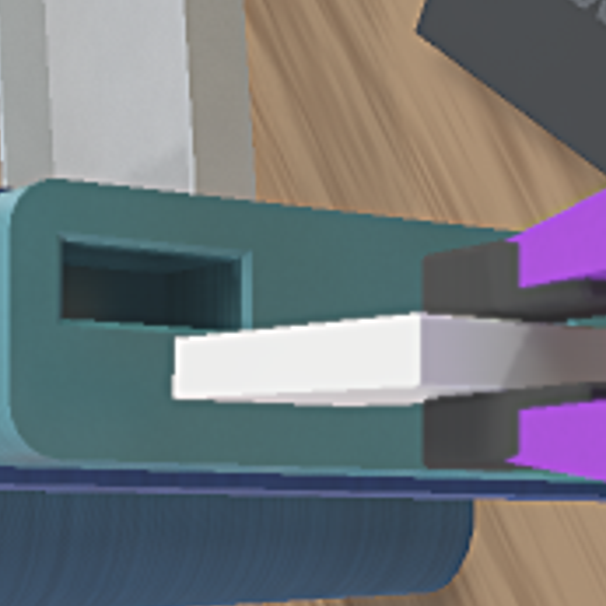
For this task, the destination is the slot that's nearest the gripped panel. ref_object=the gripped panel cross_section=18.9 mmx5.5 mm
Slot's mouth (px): [157, 286]
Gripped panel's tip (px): [262, 373]
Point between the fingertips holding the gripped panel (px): [460, 364]
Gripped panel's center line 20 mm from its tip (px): [374, 365]
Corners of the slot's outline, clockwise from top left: [64, 239], [245, 256], [245, 331], [64, 318]
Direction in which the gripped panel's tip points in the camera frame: [-0.53, -0.04, 0.85]

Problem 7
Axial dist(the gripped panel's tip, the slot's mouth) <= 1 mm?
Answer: No
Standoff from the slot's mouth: 17.7 mm
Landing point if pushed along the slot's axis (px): [168, 385]
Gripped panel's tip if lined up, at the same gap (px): [251, 267]
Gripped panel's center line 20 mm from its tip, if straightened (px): [386, 357]

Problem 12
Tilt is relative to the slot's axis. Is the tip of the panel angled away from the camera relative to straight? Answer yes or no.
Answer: yes

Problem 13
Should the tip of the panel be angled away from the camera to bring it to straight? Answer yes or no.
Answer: no

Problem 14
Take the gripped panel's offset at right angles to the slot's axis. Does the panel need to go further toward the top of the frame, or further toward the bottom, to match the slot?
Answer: Further toward the top

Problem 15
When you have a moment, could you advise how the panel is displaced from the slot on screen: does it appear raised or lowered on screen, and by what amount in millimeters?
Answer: Lowered, 10.0 mm
